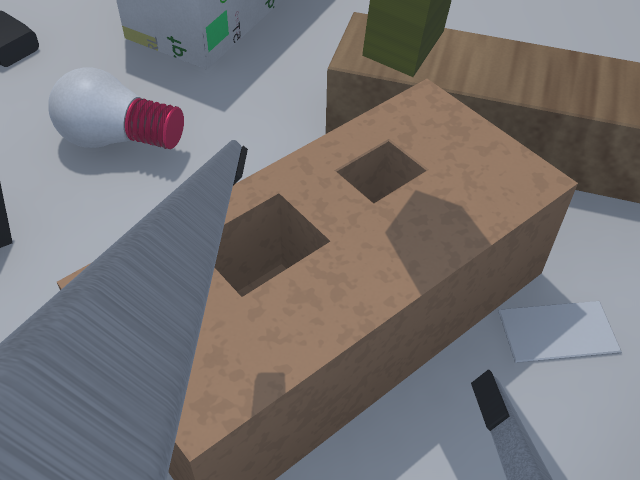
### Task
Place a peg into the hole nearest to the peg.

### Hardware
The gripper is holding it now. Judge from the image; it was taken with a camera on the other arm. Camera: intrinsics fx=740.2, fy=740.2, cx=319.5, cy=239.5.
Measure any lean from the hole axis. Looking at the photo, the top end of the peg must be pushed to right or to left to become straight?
left

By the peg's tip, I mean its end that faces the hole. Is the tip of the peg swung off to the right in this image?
No.

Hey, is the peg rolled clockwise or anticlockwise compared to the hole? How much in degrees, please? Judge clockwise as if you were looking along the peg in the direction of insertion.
22° anticlockwise

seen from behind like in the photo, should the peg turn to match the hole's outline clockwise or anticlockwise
clockwise

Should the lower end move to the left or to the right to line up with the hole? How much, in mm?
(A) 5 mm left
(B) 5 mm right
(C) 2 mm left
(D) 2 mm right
C

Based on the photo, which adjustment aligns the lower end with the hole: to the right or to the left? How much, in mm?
2 mm left

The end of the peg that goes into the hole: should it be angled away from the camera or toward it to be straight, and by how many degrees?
Toward the camera, 8°

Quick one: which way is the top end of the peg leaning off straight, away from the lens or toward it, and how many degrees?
Toward the lens, 8°

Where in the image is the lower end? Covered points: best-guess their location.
(403, 45)

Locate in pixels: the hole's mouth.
(381, 170)

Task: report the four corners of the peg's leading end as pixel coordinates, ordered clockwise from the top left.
(395, 15), (440, 33), (411, 76), (365, 56)

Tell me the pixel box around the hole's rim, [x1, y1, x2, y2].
[336, 140, 426, 202]

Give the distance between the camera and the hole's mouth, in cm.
18.8 cm

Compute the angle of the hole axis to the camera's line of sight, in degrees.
46

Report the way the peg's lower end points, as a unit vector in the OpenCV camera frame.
[-0.05, 0.52, 0.85]

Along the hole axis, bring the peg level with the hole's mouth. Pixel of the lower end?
(388, 170)
